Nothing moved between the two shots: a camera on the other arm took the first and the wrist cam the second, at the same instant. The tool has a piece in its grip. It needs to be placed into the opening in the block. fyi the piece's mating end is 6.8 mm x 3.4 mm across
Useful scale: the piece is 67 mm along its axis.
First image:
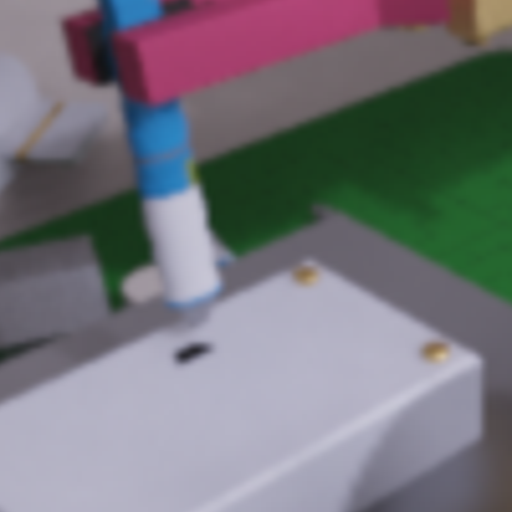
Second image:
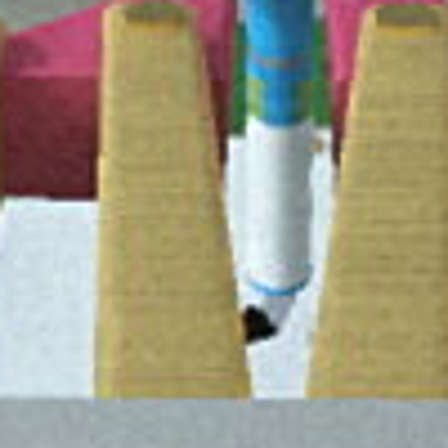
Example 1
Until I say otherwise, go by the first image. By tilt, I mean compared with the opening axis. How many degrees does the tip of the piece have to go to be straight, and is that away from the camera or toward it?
5°, away from the camera
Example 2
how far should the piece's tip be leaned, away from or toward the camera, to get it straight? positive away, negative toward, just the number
+5°
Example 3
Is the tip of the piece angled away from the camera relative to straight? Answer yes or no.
no
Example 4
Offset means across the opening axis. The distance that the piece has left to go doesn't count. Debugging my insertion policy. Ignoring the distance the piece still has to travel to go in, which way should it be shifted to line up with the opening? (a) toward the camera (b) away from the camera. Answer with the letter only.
a
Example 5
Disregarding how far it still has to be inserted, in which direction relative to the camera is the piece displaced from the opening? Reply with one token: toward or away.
away
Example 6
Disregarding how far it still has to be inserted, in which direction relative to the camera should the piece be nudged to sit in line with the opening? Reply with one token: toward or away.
toward
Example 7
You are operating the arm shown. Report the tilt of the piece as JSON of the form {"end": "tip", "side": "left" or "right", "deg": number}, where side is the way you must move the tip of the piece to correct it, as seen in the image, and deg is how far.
{"end": "tip", "side": "left", "deg": 3}
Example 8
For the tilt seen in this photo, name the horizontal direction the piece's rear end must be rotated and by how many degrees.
Right, 3°
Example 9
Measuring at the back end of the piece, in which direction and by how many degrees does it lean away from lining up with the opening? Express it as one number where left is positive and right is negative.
+3°
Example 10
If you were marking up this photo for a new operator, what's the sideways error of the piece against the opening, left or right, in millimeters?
Right, 2 mm
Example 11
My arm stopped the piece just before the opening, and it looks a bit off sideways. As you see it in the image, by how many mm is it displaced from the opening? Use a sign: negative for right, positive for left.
-2 mm
